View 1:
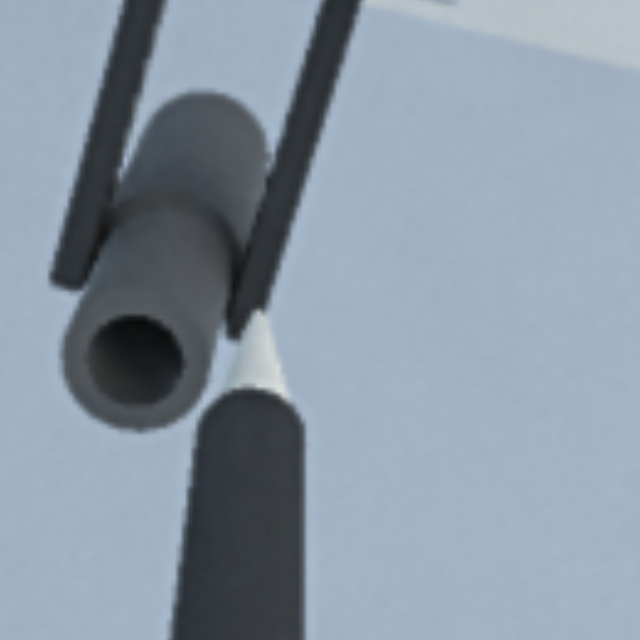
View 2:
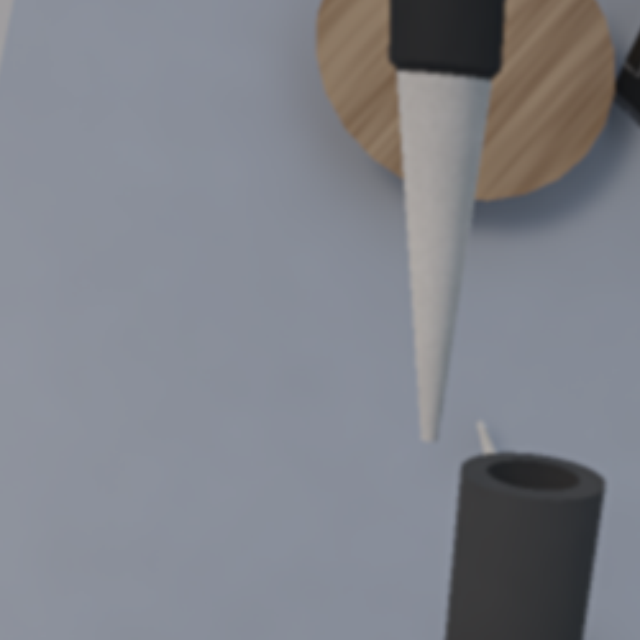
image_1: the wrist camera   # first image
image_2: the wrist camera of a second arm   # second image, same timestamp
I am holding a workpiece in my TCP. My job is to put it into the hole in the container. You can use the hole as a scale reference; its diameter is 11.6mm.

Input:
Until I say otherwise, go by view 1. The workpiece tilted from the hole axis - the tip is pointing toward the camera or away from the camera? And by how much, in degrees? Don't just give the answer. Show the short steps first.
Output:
If it were straight, the workpiece would be seen about 17° from end-on
It's seen about 19° from end-on
Its back end leans 19 - 17 = 2° away from the camera, so its tip points toward the camera
So: toward, 2°

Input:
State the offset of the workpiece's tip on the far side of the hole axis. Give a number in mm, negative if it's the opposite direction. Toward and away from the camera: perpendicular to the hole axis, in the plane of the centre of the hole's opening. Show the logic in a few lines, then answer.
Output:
View 1: tip at (258,318), hole at (135,361)
View 2: tip at (429,439), hole at (533,474)
Let g be the gap along the axis, d the offset away from view 1's camera, and s the offset to the right in view 1
s ≈ 12.7 mm
In view 1 it looks -9.2 mm out along the axis: 0.32 g + 0.94 d - 0.07 s = -9.2
In view 2 it looks 2.5 mm out along the axis: 0.95 g + 0.3 d - 0.02 s = 2.5
Solving: g = 6.4 mm, d = -11.0 mm
So: -11.0

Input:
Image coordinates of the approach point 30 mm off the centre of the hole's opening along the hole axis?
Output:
(106,447)

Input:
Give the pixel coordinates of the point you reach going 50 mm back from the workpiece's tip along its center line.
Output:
(247,487)

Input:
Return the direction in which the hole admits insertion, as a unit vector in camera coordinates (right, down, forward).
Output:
[0.02, -0.41, 0.91]

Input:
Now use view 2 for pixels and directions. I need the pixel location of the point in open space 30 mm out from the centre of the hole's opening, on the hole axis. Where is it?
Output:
(563,221)

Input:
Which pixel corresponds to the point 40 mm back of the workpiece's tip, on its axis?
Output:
(446,40)

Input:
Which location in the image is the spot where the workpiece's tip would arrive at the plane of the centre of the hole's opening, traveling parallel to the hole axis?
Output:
(425,493)

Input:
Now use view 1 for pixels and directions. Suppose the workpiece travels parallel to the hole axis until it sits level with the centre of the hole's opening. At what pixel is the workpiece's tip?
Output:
(261,303)
